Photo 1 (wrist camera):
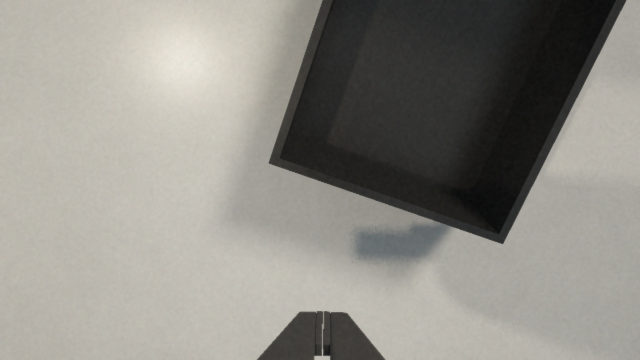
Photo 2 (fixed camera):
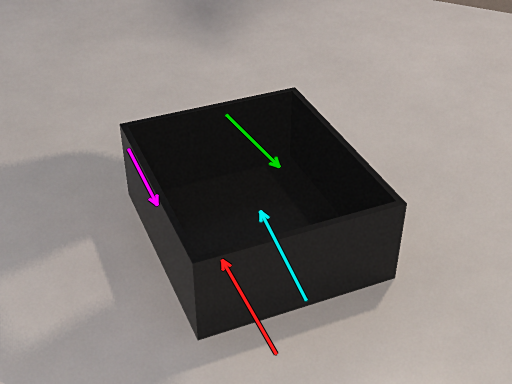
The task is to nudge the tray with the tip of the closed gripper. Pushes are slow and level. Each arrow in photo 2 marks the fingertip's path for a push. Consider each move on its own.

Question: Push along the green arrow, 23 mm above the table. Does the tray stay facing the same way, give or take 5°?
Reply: No.

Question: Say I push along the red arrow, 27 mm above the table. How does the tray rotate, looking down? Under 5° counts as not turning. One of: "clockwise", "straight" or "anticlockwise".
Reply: clockwise

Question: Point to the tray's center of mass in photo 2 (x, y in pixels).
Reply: (252, 207)
